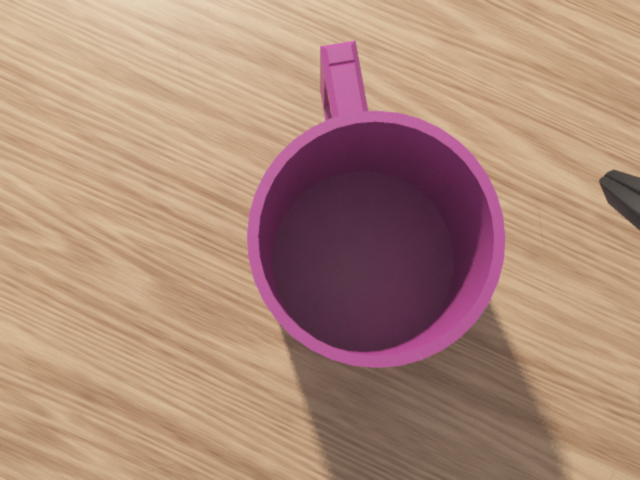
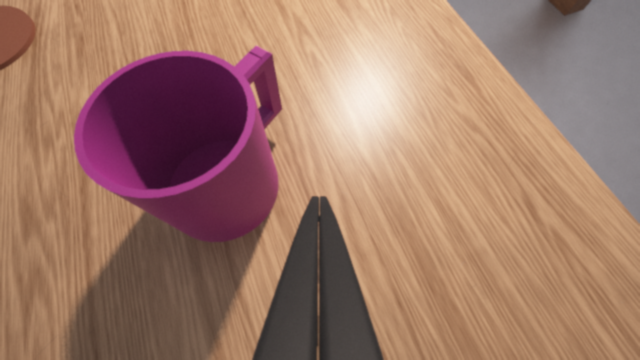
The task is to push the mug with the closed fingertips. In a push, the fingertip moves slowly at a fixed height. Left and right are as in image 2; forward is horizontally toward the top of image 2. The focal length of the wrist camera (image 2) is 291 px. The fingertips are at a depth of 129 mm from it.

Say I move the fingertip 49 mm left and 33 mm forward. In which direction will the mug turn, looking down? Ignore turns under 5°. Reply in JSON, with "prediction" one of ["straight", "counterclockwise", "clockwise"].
{"prediction": "straight"}
